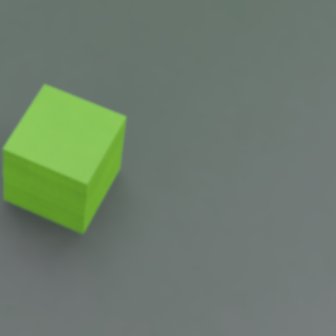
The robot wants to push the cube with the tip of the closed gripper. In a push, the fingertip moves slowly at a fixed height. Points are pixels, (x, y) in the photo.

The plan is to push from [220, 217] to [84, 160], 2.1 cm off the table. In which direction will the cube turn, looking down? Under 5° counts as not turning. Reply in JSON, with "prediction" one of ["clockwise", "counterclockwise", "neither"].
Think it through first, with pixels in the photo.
In the photo, it goes mostly left.
The center of mass is at [63, 159]. Projected to the push's height, it's at [64, 152].
The push's line passes through the center of mass.
Pushing left, through the center of mass, slides it with almost no turn.
Answer: {"prediction": "neither"}
